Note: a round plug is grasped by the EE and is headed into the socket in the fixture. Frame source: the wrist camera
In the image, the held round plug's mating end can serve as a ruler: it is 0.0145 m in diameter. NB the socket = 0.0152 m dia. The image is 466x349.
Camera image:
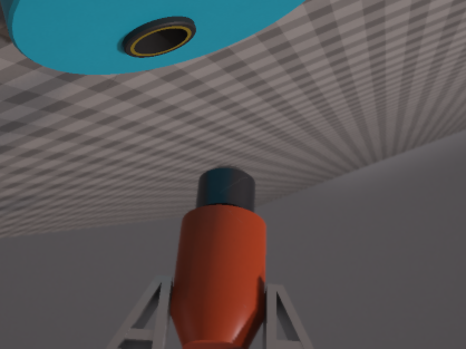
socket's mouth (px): (161, 41)
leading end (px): (227, 176)
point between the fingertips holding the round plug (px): (219, 287)
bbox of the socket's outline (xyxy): [134, 28, 187, 54]
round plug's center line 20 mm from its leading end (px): (221, 249)
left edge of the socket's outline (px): (134, 50)
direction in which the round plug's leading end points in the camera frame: [0.06, -0.75, 0.66]
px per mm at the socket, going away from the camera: 1.4
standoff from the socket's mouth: 40.4 mm
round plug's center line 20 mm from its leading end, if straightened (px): (253, 253)
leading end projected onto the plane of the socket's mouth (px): (179, 36)
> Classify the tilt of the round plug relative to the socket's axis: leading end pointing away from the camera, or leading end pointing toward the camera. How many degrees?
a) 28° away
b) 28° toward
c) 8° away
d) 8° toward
a
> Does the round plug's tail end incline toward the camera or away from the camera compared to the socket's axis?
toward
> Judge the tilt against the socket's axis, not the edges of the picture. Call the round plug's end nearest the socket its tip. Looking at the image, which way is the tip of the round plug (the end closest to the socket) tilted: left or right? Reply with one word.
right
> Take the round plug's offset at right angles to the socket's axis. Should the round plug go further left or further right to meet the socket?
left
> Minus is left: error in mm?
5.3 mm
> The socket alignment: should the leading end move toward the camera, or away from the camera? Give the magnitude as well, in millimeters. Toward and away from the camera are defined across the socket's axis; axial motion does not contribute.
toward, 0.7 mm
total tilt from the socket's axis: 34°
